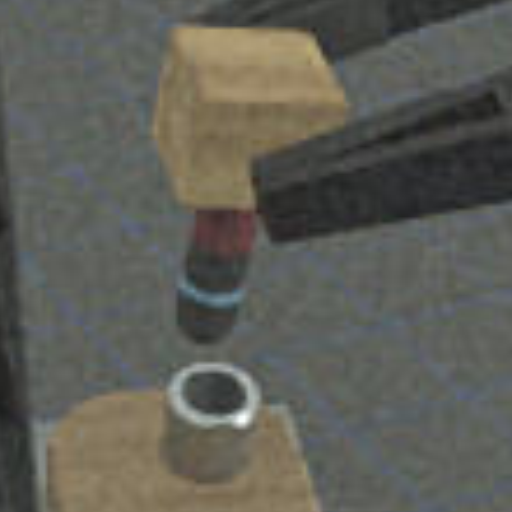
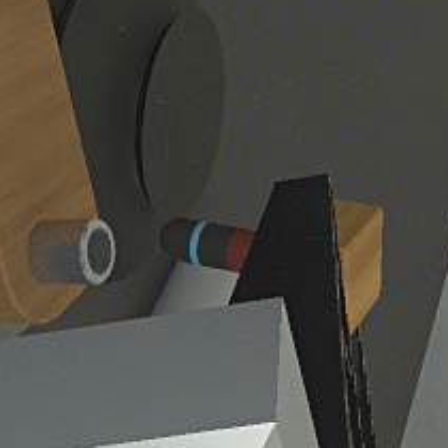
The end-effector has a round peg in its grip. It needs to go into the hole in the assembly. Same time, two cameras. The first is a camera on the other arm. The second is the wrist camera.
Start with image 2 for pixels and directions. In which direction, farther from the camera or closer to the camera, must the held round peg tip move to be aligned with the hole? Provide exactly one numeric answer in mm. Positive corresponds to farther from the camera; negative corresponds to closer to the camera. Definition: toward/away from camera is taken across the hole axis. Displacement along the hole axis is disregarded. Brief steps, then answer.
Image 2: tip at [162, 235], hole at [99, 251]
Image 1: tip at [199, 338], hole at [213, 392]
Let g be the gap along the axis, d the offset away from image 2's camera, and s the offset downward in image 2
s ≈ -2.1 mm
In image 2 it looks 8.8 mm out along the axis: 0.87 g + 0.5 d = 8.8
In image 1 it looks -2.2 mm across the axis (right is positive): -0.99 d + 0.1 s = -2.2
Solving: g = 9.0 mm, d = 2.0 mm
So: -2.0
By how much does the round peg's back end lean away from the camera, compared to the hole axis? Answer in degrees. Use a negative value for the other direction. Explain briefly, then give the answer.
If it were straight, the round peg would be seen about 64° from end-on
It's seen about 62° from end-on
Its back end leans 64 - 62 = 2° closer to the camera, so its tip points farther from the camera
So: -2
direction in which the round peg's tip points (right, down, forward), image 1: [-0.14, 0.78, 0.61]
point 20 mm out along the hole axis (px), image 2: [228, 248]
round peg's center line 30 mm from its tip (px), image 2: [358, 273]
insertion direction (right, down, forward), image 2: [-0.95, 0.03, 0.30]
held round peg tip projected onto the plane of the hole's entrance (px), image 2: [106, 236]
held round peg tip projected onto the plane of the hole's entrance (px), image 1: [190, 401]
